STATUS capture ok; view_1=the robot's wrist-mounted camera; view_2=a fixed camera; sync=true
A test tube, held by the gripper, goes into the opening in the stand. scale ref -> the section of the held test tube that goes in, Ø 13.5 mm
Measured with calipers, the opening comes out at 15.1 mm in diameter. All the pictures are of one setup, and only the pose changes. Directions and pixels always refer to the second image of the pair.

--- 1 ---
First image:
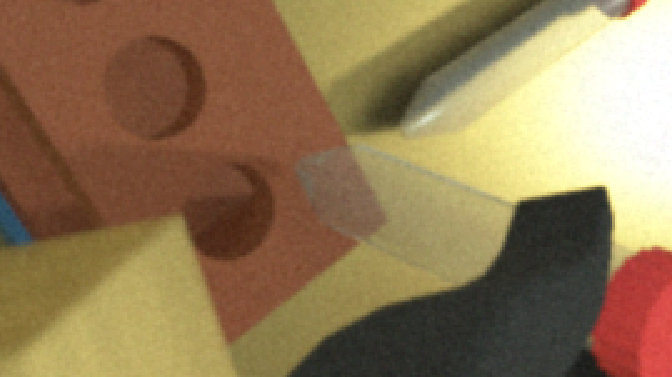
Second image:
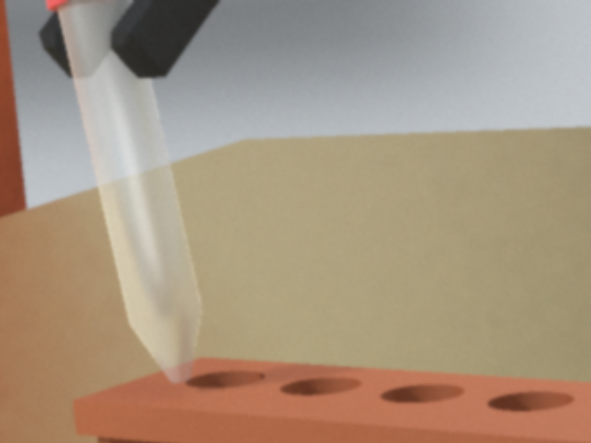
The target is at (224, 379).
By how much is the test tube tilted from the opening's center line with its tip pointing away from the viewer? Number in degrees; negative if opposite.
-9
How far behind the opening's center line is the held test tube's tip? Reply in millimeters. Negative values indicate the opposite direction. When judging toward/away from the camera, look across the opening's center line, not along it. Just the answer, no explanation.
-10
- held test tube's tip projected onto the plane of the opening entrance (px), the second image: (182, 394)

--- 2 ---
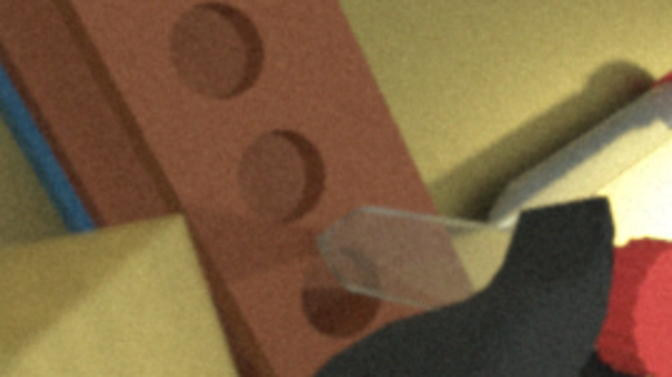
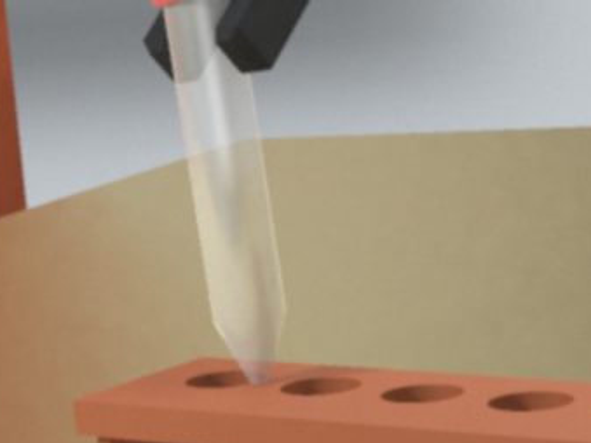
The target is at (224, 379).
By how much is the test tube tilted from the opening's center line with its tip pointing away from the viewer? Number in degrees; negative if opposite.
-4
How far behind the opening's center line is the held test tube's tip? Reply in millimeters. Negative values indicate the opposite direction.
-7
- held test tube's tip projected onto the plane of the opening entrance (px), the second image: (260, 383)
